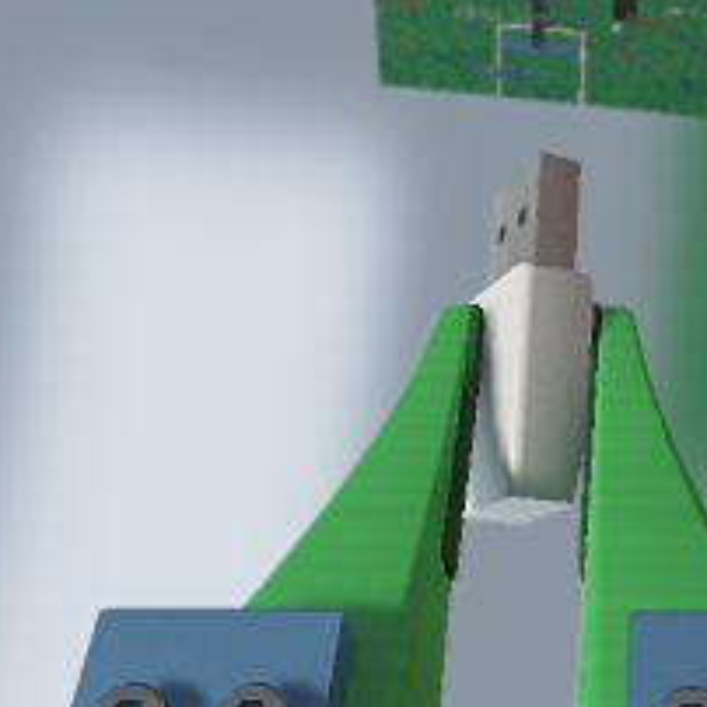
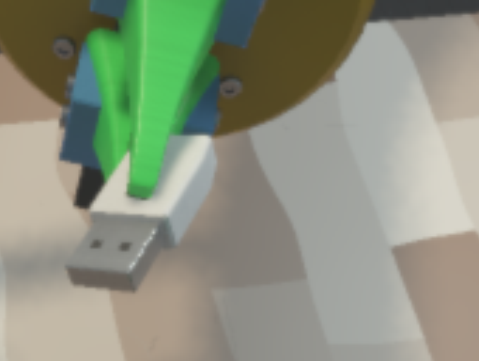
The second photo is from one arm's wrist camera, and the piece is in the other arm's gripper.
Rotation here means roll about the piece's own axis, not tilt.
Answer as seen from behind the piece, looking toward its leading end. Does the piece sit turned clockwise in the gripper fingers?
yes

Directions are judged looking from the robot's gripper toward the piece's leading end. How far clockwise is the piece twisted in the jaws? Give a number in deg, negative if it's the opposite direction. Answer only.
29

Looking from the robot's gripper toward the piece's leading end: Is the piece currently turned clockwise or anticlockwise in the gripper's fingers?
clockwise

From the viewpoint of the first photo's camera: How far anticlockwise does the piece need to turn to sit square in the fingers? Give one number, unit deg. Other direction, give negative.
29
